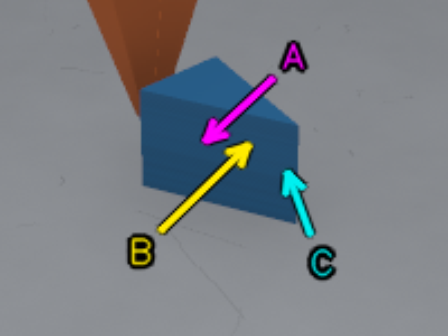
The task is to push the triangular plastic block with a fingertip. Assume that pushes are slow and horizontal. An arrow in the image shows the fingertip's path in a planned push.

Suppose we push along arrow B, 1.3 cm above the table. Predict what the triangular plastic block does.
It slides, and turns counterclockwise by about 60° (seen from above).
